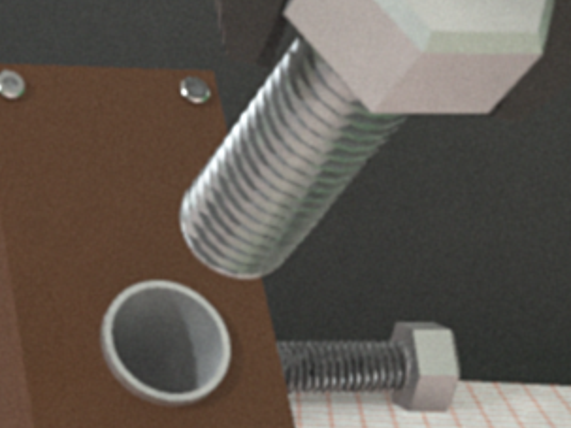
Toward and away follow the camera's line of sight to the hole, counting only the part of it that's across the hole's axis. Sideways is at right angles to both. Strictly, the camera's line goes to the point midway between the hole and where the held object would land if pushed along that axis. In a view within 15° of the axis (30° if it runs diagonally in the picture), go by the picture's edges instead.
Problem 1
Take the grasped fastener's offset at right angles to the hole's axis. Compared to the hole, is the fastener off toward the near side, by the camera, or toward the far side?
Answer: Toward the far side, 3.6 mm.
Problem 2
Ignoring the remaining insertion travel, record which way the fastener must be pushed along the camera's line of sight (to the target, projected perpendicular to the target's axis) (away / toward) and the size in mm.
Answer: Toward, 3.6 mm
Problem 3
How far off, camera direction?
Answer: 3.6 mm too far from the camera.
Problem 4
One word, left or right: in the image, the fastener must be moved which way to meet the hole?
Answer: right
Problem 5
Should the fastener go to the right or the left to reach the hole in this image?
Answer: The right
